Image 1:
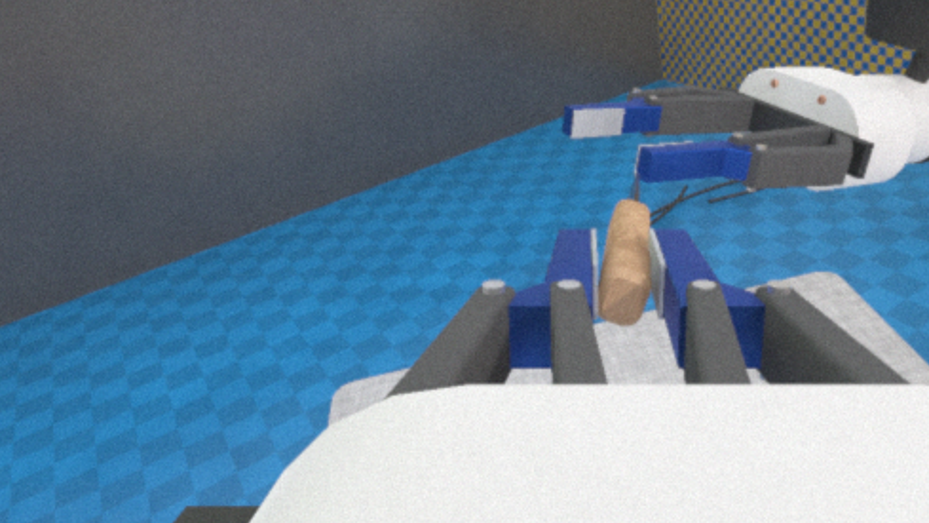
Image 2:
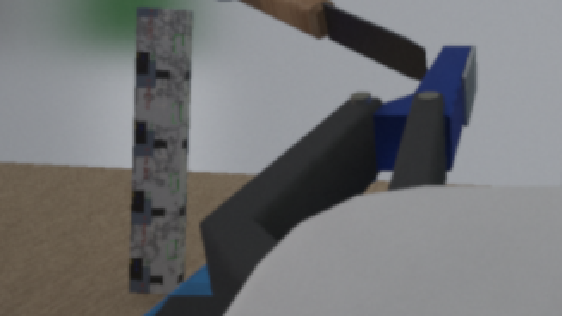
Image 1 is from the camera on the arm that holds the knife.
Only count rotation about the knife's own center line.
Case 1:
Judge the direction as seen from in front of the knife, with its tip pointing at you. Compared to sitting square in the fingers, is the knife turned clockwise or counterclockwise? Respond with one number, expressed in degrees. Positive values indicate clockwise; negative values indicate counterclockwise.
-18
